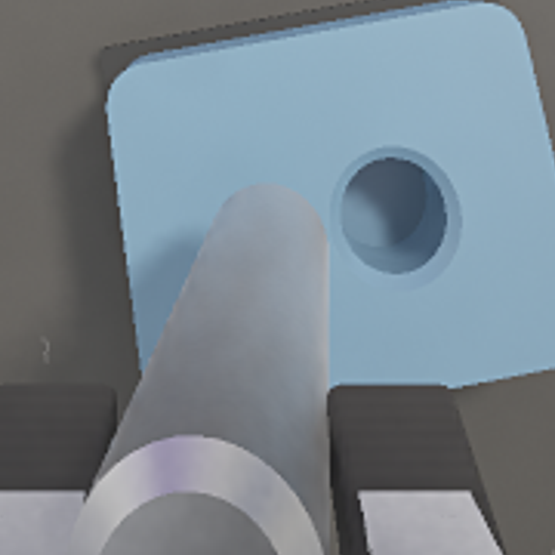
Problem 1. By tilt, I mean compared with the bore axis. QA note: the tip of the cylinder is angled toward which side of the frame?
Right

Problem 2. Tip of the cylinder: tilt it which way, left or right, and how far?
6° to the left

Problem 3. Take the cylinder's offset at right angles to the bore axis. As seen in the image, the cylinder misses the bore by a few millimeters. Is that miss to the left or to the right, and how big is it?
To the left, 19.9 mm

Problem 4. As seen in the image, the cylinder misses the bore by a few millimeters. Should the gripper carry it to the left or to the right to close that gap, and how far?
To the right, 19.9 mm

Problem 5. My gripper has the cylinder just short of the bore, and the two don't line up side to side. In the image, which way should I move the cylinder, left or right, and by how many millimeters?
Right, 19.9 mm

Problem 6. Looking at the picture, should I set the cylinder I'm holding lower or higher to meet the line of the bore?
lower

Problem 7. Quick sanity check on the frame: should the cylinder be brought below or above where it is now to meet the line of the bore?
Below

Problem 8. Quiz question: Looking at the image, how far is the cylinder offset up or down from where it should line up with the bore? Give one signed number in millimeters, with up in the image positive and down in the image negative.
+0.9 mm
